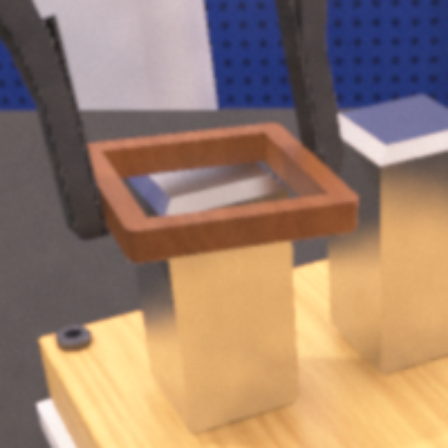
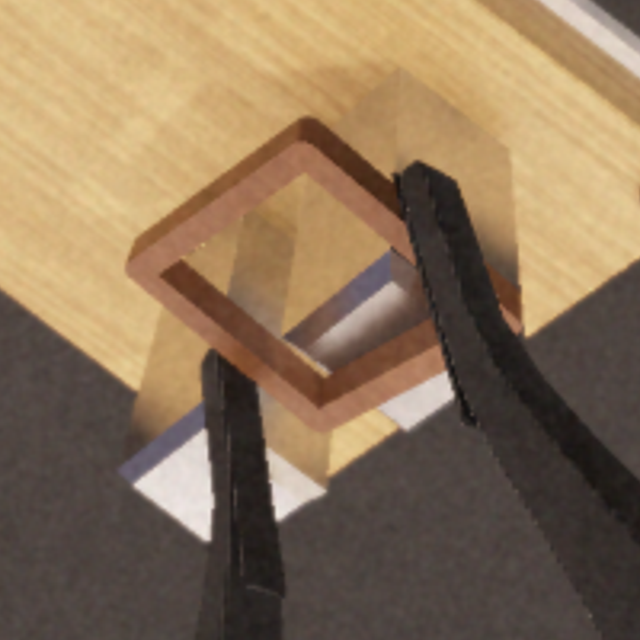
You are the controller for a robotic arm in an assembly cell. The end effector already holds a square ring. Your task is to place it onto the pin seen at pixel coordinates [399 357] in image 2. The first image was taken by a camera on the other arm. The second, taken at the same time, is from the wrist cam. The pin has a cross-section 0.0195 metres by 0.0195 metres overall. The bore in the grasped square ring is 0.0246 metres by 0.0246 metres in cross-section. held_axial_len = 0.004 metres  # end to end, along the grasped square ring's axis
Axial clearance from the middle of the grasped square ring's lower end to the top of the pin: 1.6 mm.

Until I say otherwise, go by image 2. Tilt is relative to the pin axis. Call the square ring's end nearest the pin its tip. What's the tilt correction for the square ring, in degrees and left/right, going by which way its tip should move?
3° left
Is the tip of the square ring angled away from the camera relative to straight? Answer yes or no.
no
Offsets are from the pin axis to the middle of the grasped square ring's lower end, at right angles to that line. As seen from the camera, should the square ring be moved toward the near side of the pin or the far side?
far
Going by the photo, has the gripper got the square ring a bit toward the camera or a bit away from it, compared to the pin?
A bit toward the camera, 12.6 mm.
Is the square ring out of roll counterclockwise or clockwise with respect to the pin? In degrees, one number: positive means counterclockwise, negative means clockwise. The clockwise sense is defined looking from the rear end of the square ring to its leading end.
-4
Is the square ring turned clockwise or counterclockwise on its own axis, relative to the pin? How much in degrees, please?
clockwise, 4°
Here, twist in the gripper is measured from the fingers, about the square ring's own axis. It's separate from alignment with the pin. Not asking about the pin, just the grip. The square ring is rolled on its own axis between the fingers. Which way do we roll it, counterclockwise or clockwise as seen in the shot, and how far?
Counterclockwise, 6°
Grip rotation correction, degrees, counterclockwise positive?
+6°
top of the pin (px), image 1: [201, 167]
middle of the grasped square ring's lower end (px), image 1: [211, 202]
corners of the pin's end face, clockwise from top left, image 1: [135, 160], [229, 139], [269, 174], [170, 198]
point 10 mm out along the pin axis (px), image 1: [194, 102]
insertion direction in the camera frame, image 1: [0.06, 0.81, 0.59]
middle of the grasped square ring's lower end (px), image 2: [317, 267]
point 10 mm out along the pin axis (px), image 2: [396, 427]
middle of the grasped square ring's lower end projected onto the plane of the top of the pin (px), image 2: [319, 257]
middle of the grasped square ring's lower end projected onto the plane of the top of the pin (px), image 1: [212, 213]
